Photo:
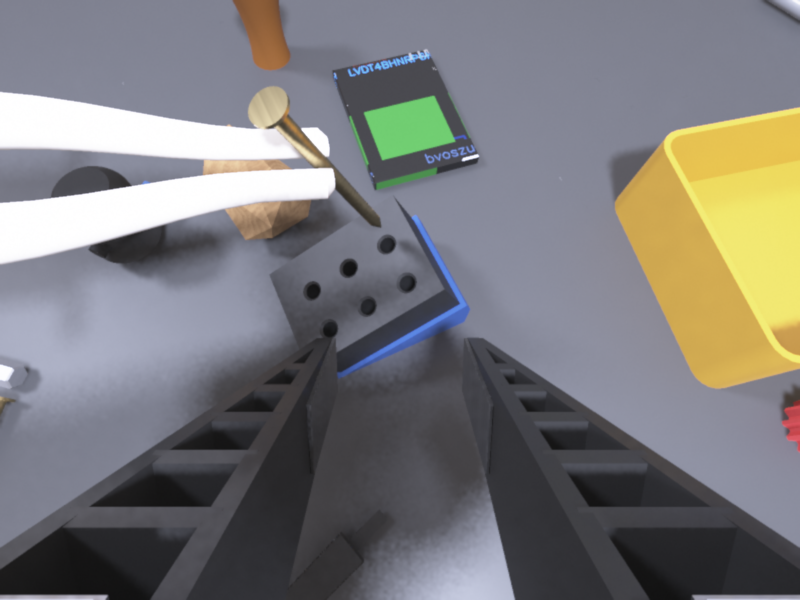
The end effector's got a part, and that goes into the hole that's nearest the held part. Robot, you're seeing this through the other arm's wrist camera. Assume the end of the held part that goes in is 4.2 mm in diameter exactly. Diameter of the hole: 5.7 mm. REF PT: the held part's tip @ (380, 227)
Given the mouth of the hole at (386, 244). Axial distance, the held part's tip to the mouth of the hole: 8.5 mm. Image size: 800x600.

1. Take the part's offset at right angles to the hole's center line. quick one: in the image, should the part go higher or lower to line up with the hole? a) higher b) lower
b
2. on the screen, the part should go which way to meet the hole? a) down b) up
a
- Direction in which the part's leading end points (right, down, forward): [0.30, 0.21, 0.93]
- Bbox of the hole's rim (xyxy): [379, 236, 394, 252]
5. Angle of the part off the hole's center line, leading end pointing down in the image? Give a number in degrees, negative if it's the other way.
1
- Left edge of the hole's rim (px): (379, 245)
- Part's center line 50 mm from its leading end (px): (311, 152)
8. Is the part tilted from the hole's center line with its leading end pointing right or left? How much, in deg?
Left, 1°
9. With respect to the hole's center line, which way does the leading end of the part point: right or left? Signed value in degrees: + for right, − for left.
-1
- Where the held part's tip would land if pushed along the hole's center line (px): (389, 235)
